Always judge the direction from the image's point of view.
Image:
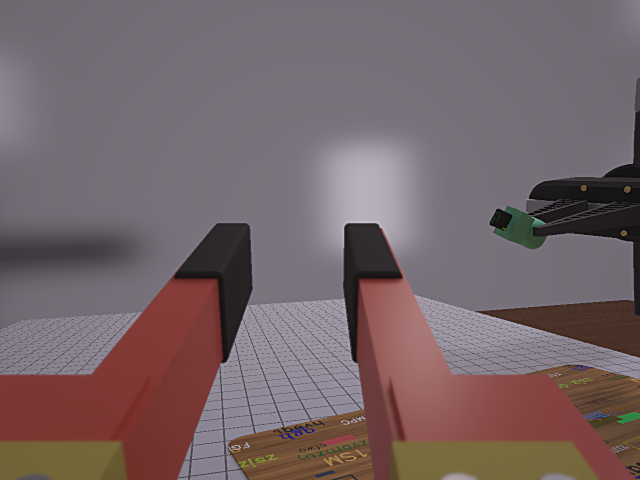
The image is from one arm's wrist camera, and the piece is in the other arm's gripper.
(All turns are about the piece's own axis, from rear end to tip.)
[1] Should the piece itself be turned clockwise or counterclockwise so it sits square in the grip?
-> Counterclockwise
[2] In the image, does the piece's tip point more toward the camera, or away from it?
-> Toward
